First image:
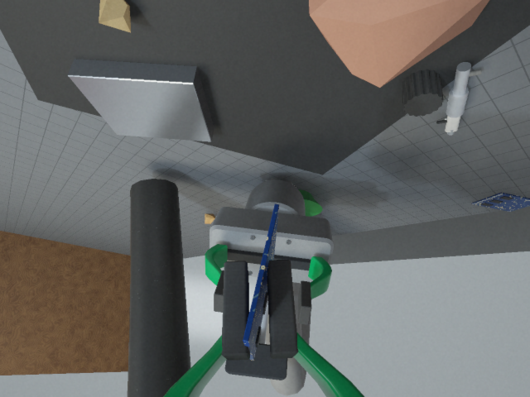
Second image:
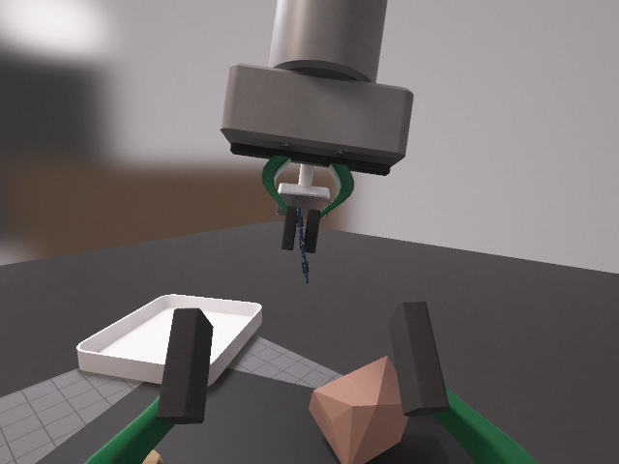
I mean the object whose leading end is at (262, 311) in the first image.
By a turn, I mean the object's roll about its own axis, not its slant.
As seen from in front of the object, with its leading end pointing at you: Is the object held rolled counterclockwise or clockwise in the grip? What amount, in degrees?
Counterclockwise, 15°
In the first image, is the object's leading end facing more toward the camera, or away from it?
Away
